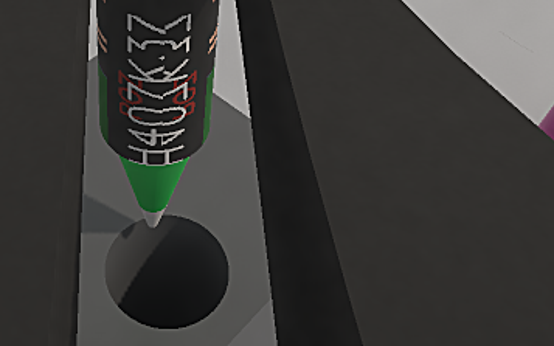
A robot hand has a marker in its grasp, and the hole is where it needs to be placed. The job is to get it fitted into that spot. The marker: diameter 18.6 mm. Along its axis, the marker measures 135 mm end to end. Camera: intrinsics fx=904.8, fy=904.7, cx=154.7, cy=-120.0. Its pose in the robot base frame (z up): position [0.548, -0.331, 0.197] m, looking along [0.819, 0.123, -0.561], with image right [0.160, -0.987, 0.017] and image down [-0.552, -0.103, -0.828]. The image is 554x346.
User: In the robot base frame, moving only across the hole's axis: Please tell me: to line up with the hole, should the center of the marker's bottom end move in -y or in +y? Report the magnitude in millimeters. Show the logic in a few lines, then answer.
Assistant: Move right ≈ 2.9 mm, along [0.13, -0.99, 0.00]
Move away from the camera ≈ -7.4 mm, along [0.99, 0.13, 0.00]
y: 2.9 × -0.99 + -7.4 × 0.13 = -3.8 mm
So: -y, 3.8 mm
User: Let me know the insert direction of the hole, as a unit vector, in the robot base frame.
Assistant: [0.00, 0.00, -1.00]
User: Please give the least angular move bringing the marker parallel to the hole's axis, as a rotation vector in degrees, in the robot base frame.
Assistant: [0, 0, 0]
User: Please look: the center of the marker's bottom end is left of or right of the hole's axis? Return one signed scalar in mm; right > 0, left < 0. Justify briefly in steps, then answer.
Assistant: Leading end at (152, 223), hole at (166, 268)
Gap along the axis ≈ 2.6 mm
Pushed straight in, it lands at (152, 231)
Its miss has a component of 15.8 px left
Scale that way ≈ 5.46 px/mm
Offset = 15.8 / 5.46 = 2.9 mm
So: -2.9
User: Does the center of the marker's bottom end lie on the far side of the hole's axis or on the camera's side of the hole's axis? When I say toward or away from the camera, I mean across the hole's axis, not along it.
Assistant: far side
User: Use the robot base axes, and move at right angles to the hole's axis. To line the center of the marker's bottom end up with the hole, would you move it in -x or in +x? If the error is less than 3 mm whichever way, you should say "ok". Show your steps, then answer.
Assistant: Move right ≈ 2.9 mm, along [0.13, -0.99, 0.00]
Move away from the camera ≈ -7.4 mm, along [0.99, 0.13, 0.00]
x: 2.9 × 0.13 + -7.4 × 0.99 = -6.9 mm
So: -x
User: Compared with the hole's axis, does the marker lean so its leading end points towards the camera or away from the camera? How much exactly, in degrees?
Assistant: 0 degrees
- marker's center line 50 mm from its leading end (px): (157, 23)
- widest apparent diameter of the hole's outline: 124 px
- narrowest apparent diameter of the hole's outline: 113 px
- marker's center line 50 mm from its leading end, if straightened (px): (157, 23)
